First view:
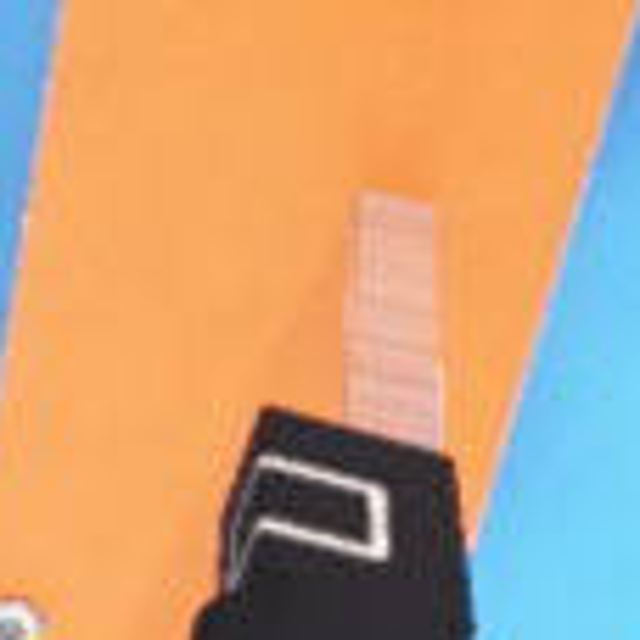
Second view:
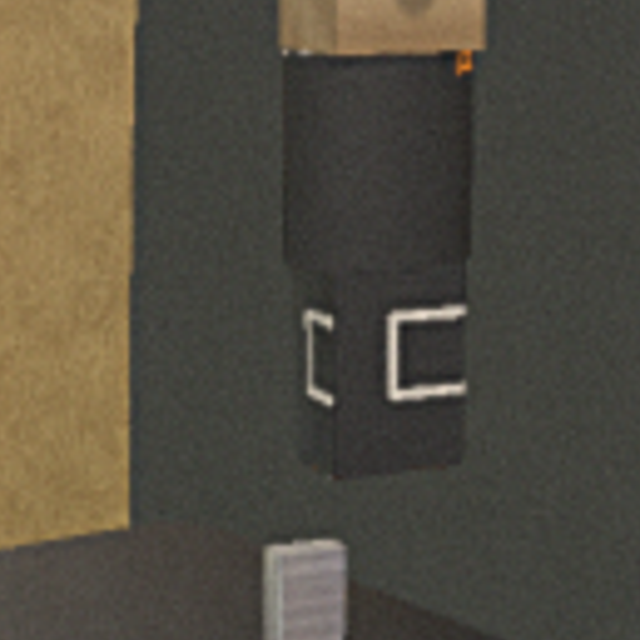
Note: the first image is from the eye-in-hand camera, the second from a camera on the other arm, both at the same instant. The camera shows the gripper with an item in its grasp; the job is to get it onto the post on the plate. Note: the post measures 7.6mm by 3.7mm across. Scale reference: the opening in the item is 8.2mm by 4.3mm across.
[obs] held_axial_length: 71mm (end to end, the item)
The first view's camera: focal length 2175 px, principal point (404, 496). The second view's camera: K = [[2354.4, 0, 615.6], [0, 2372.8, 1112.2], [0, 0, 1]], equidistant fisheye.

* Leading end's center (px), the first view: (337, 488)
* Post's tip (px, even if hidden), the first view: (387, 499)
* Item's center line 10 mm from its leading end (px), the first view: (339, 567)
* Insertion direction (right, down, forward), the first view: [0.00, -0.52, 0.85]
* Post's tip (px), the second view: (306, 547)
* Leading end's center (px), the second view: (379, 461)
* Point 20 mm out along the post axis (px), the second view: (311, 352)
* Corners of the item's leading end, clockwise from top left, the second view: (293, 458), (422, 442), (466, 464), (333, 481)
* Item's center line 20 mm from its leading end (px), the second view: (378, 262)
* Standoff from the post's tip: 10 mm
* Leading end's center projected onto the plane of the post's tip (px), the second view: (376, 555)
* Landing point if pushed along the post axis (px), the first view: (341, 419)
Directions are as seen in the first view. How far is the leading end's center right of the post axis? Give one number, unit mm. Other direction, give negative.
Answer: -4
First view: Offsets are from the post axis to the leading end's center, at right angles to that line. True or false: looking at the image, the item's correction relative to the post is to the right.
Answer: True
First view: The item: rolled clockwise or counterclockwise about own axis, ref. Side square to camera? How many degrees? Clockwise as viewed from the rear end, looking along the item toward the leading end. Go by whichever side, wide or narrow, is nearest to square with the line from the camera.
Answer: 20° clockwise
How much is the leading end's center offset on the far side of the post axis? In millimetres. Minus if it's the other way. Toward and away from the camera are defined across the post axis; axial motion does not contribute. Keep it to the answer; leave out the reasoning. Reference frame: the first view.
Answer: -7
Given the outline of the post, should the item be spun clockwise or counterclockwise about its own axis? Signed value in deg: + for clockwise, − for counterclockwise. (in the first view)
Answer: -6
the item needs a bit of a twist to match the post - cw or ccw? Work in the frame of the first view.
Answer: ccw
